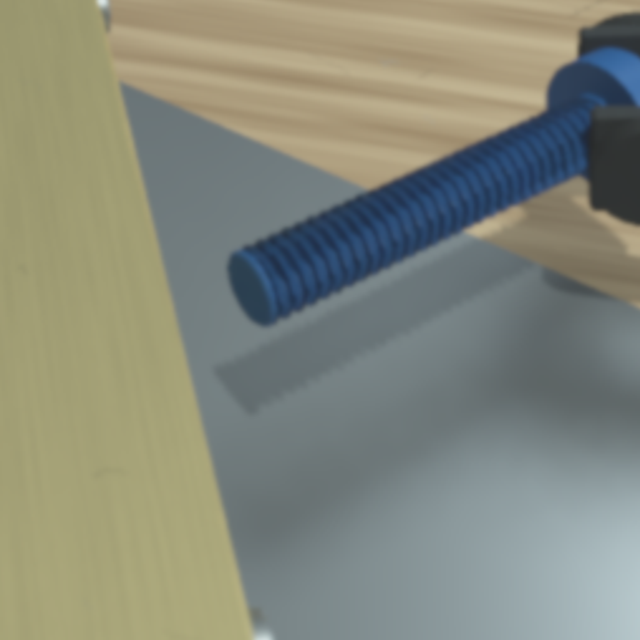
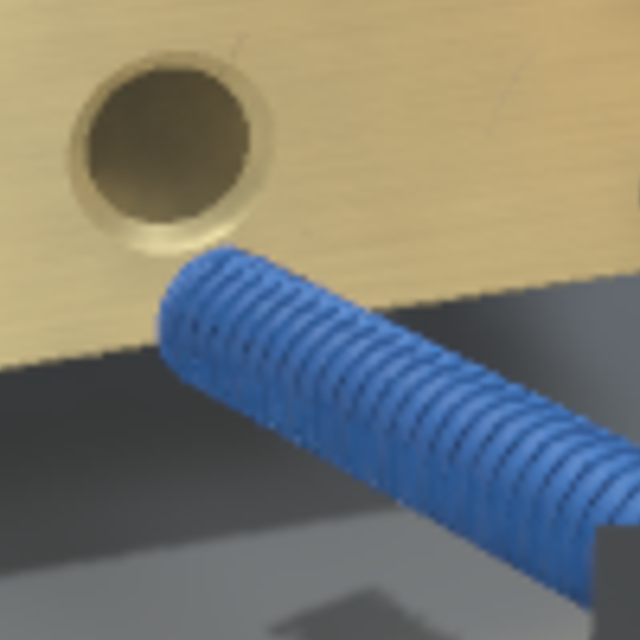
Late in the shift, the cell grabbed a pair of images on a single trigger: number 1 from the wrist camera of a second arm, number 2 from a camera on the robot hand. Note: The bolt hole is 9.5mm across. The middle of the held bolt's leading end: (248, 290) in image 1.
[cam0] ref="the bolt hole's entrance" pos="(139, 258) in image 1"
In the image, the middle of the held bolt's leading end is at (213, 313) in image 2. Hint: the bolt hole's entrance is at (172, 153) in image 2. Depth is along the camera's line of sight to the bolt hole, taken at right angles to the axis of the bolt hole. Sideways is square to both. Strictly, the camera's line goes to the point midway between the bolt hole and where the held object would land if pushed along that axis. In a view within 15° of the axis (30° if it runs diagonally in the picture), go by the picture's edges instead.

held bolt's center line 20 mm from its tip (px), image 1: (412, 213)
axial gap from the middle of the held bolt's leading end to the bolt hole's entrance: 10.1 mm
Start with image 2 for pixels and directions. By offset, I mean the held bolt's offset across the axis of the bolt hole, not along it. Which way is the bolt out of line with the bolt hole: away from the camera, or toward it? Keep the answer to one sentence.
It is out of line away from the camera.
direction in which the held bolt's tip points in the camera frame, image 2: [-0.66, -0.40, 0.64]
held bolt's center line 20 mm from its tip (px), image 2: (442, 435)
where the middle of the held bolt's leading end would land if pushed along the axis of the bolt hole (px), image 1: (141, 305)
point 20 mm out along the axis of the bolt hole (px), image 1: (351, 229)
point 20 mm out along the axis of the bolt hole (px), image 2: (253, 284)
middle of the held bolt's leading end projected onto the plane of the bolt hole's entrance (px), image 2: (175, 246)
